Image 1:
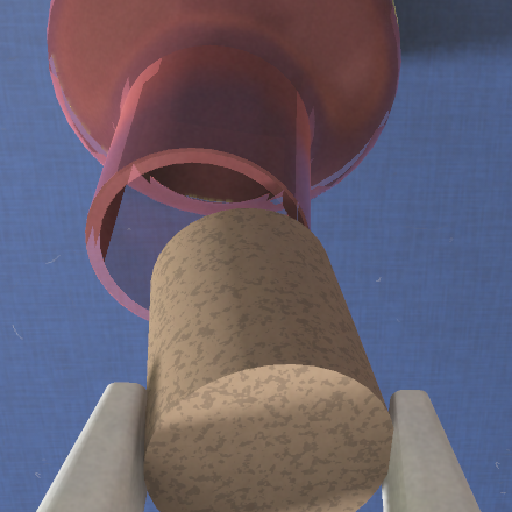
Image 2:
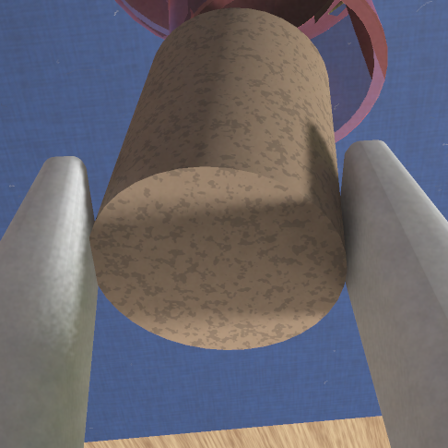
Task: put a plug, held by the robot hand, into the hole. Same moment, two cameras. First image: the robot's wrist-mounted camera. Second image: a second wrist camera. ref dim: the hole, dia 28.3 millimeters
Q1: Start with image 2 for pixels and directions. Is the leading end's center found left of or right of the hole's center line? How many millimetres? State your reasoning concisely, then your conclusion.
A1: Leading end at (238, 91), hole at (279, 76)
Gap along the axis ≈ 6.2 mm
Pushed straight in, it lands at (235, 67)
Its miss has a component of 42.2 px left
Scale that way ≈ 6.78 px/mm
Offset = 42.2 / 6.78 = 6.2 mm
So: Left, 6.2 mm
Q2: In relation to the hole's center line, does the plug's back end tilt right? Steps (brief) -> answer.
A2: Leading end at (238, 91)
30 mm back along its center line: (220, 237)
If it were straight, that would be at (258, 235)
The difference has a component of 37.5 px left
At about 8.58 px/mm, that's 37.5 / 8.58 = 4.4 mm
Its back end leans asin(4.4 / 30) = 8° that way, so its leading end points right
So: No
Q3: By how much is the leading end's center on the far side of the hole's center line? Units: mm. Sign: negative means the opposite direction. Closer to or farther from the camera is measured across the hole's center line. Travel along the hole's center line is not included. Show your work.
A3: Image 2: leading end at (238, 91), hole at (279, 76)
Image 1: leading end at (242, 284), hole at (199, 247)
Let g be the gap along the axis, d the offset away from image 2's camera, and s the offset to the right in image 2
s ≈ -6.2 mm
In image 2 it looks 0.7 mm out along the axis: 0.54 g + 0.84 d + 0.04 s = 0.7
In image 1 it looks 4.3 mm out along the axis: 0.56 g - 0.79 d + 0.24 s = 4.3
Solving: g = 6.3 mm, d = -2.9 mm
So: -2.9
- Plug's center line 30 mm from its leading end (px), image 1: (267, 430)
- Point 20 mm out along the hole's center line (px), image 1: (186, 333)
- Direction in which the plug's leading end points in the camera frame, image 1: [-0.22, -0.56, 0.80]
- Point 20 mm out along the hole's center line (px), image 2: (296, 159)
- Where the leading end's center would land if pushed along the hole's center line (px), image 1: (244, 259)
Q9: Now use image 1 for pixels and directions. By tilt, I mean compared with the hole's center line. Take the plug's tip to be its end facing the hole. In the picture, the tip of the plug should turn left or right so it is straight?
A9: right
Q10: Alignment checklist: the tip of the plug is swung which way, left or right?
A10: left
